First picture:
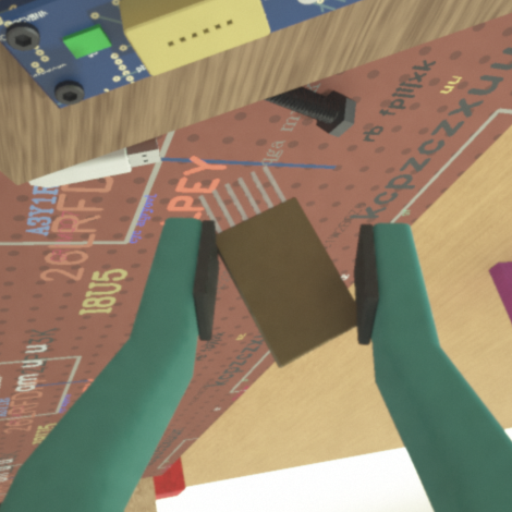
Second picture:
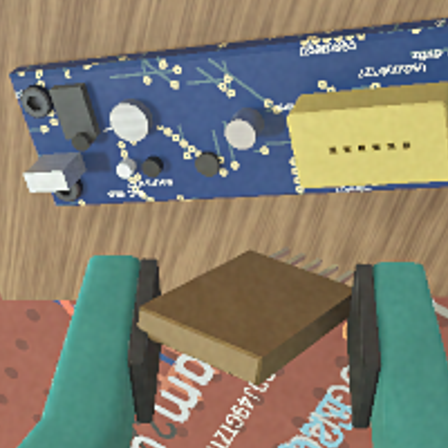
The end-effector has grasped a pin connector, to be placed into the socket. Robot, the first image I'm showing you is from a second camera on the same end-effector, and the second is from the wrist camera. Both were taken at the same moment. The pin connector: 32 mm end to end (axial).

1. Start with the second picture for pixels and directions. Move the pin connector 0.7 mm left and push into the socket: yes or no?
No. Tilt the pin connector's tail end 18.1 degrees right and 9.5 degrees to the far side, pivoting on its tip. Roll it 15.1 degrees counterclockwise, as seen from its tail end. Then make that move, and slide it straight in.
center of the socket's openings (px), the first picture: (200, 33)
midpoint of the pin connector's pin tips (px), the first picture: (233, 181)
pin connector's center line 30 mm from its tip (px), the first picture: (315, 331)
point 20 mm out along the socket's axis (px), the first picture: (219, 109)
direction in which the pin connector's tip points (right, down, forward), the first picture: [-0.48, -0.85, 0.21]
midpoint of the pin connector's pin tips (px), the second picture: (327, 264)
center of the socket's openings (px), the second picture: (369, 148)
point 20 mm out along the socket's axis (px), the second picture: (345, 206)
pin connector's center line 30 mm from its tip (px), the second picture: (208, 338)
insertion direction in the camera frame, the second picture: [0.29, -0.55, 0.79]
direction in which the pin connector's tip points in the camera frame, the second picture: [0.52, -0.28, 0.81]
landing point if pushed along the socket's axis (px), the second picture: (373, 147)
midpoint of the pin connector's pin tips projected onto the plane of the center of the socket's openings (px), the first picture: (196, 35)
